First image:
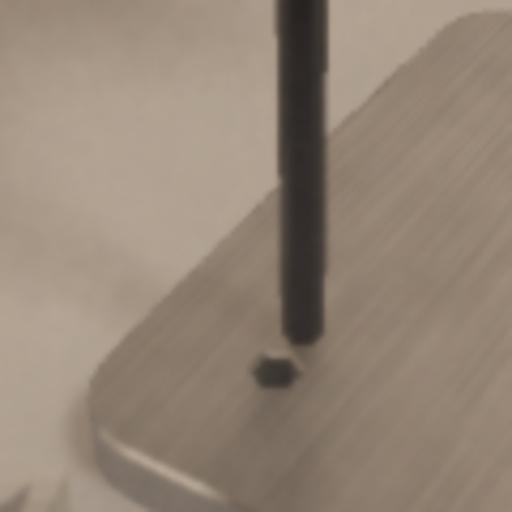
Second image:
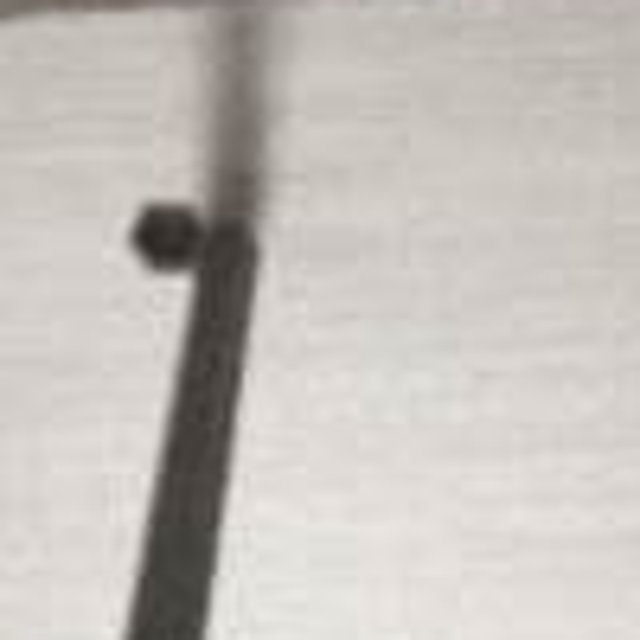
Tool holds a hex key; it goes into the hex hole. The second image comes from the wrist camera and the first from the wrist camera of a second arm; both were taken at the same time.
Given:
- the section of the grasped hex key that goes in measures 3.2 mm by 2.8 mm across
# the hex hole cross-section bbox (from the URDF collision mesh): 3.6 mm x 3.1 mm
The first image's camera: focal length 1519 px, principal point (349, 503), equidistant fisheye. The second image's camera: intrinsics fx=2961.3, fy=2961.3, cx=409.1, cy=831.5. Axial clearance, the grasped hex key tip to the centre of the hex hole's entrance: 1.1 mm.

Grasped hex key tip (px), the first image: (303, 334)
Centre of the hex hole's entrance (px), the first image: (276, 369)
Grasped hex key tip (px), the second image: (230, 249)
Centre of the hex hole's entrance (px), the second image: (169, 238)
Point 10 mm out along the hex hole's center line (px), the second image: (153, 307)
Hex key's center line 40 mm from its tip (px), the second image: (171, 595)
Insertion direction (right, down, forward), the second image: [0.00, -0.50, 0.86]
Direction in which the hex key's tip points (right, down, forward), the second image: [0.00, -0.50, 0.86]
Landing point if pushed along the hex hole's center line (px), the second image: (231, 241)
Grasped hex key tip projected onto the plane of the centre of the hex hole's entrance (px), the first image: (303, 345)
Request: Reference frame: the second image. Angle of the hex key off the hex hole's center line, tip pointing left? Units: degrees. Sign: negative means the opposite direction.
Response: 0
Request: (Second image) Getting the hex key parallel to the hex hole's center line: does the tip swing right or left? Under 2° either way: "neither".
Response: neither
